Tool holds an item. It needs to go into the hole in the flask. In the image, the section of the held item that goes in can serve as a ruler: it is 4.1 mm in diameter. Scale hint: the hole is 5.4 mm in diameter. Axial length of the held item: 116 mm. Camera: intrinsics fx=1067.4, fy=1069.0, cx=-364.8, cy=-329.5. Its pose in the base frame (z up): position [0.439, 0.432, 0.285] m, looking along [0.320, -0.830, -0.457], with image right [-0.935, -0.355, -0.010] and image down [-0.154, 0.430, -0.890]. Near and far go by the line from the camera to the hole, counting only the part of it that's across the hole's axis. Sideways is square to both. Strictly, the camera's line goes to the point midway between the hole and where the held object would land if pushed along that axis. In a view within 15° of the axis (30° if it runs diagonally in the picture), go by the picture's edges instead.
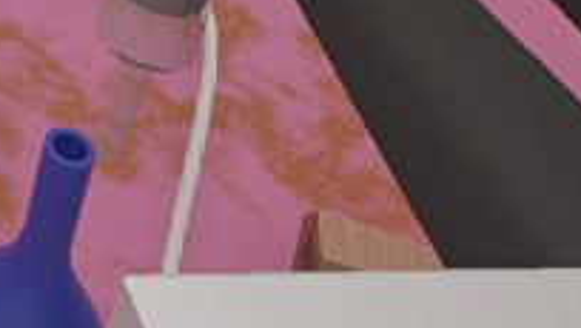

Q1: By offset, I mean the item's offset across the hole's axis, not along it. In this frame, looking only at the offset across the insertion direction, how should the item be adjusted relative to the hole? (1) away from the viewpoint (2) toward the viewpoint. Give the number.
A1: 1

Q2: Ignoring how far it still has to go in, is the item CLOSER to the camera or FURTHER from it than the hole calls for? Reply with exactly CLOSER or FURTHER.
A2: CLOSER

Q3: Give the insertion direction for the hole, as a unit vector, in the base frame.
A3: [0.00, 0.00, -1.00]

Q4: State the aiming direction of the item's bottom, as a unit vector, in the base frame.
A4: [0.00, 0.00, -1.00]

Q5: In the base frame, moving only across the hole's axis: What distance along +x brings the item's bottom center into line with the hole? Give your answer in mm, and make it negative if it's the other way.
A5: +4.0

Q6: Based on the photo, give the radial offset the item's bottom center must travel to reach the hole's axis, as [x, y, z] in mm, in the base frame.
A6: [4.0, -9.9, 0.0]

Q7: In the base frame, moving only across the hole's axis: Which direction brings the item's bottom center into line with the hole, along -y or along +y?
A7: -y

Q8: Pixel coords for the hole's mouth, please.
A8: (70, 147)

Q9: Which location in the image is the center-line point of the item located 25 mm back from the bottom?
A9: (145, 33)

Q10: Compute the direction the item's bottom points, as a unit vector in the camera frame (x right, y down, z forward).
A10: [0.01, 0.89, 0.46]

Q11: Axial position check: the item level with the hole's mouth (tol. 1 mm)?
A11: No

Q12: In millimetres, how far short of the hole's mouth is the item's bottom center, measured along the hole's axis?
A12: 11.1 mm

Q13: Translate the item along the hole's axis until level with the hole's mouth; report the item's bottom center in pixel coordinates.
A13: (96, 206)

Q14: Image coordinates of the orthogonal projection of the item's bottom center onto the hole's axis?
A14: (82, 98)
